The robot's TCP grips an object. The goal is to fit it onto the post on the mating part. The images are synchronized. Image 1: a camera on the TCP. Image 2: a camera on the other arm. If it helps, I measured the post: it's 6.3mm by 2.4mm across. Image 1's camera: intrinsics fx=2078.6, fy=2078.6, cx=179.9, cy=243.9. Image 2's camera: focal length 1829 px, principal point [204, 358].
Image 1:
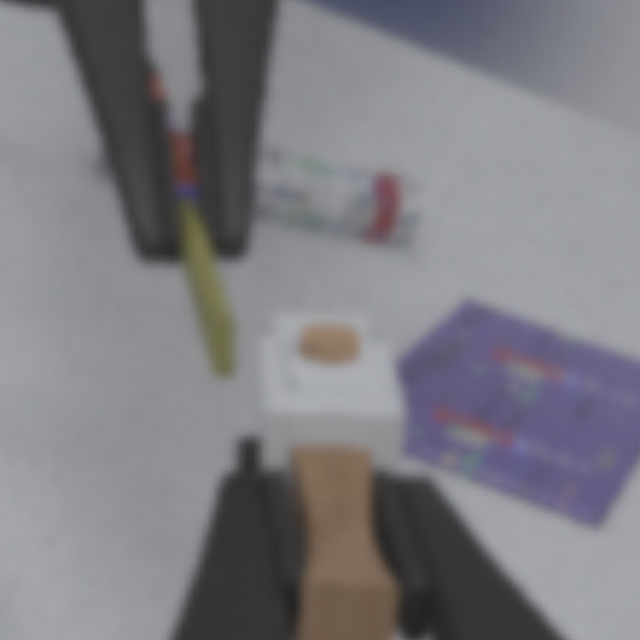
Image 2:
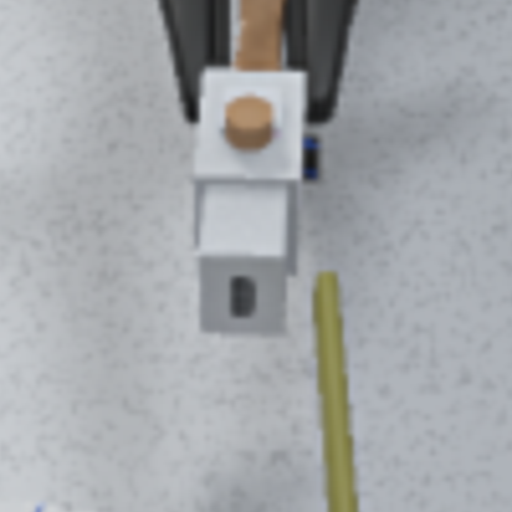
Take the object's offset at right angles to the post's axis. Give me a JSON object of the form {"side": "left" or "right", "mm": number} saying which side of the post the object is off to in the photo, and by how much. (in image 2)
{"side": "left", "mm": 9}
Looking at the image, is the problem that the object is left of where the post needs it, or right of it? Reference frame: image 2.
It's left of it.
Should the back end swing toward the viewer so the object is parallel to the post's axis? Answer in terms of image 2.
yes
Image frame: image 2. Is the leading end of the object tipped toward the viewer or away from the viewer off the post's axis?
toward
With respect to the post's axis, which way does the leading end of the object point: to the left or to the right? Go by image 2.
left
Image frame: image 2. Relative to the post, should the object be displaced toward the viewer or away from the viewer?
Toward the viewer
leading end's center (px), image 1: [315, 377]
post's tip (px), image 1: [223, 347]
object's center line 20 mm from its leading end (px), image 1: [325, 464]
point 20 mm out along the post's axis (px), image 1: [245, 419]
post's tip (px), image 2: [325, 290]
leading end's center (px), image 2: [241, 297]
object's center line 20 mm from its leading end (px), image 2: [251, 163]
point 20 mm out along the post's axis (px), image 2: [313, 148]
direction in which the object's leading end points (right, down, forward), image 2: [-0.07, 0.77, -0.63]
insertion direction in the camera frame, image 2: [0.02, 0.81, -0.59]
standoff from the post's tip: 1 mm
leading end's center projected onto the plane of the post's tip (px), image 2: [241, 307]
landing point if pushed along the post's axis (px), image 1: [313, 373]
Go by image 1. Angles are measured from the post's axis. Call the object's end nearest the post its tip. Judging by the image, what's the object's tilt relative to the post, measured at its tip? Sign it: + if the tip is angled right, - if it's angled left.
6°
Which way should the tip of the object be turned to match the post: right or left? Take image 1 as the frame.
Left
